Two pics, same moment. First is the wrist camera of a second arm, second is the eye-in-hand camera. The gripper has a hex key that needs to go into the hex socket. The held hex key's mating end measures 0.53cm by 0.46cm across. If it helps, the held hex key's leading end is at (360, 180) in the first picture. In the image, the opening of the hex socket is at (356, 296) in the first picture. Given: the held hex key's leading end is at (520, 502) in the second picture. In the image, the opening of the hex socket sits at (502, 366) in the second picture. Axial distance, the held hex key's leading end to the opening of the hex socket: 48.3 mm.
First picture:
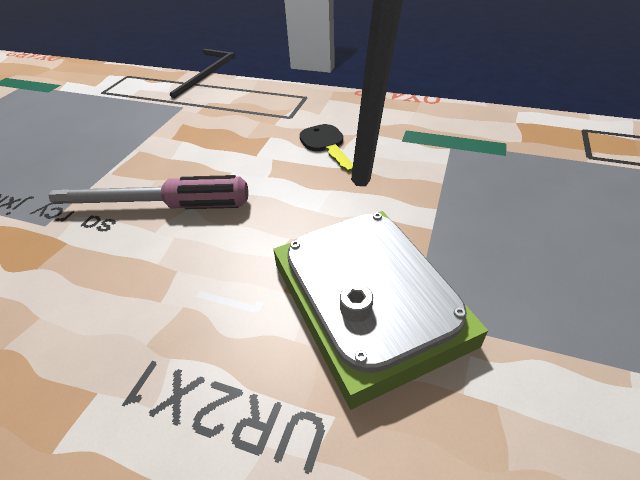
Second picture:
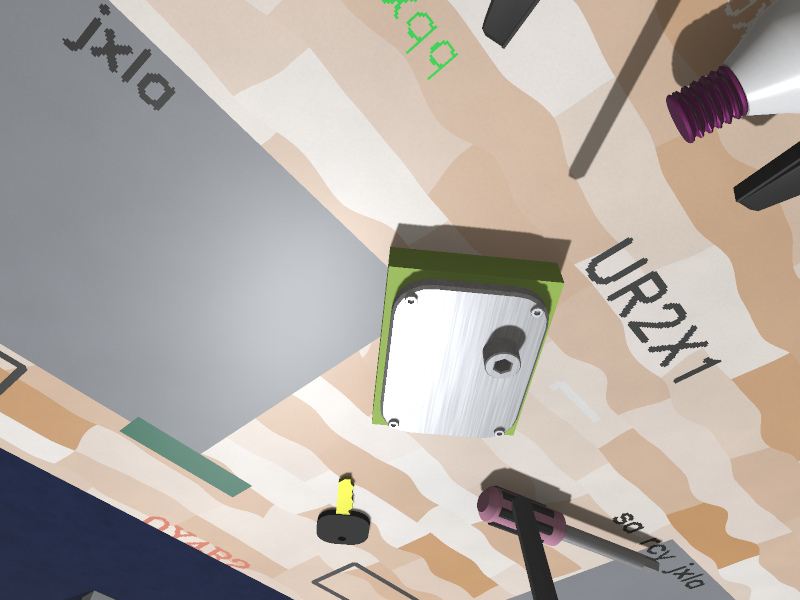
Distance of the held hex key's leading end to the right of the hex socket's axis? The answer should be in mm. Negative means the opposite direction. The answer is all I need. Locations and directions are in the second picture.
-1.5
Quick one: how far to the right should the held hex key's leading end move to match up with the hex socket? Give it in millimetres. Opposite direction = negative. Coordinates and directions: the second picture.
1.5
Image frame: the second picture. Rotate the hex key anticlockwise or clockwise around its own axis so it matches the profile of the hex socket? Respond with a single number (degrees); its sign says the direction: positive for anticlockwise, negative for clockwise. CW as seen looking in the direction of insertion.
-5
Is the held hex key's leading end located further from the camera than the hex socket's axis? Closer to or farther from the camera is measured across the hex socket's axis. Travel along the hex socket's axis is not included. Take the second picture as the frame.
Yes
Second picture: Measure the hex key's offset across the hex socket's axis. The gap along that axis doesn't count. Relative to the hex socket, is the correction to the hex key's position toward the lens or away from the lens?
Toward the lens
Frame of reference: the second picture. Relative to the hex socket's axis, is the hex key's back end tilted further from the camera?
No
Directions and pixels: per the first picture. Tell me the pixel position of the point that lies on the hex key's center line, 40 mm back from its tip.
(382, 37)
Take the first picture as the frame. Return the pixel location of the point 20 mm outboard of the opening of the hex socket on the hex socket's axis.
(357, 257)
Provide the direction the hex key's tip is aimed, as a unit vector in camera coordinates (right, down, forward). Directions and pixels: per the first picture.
[-0.03, 0.58, 0.82]
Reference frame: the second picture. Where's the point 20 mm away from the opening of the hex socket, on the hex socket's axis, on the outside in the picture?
(511, 414)
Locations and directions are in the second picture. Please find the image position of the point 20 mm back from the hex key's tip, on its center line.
(537, 569)
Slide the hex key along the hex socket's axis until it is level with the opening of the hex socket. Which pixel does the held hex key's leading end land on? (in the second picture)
(498, 369)
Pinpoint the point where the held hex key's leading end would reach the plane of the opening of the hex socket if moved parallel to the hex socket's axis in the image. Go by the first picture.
(357, 291)
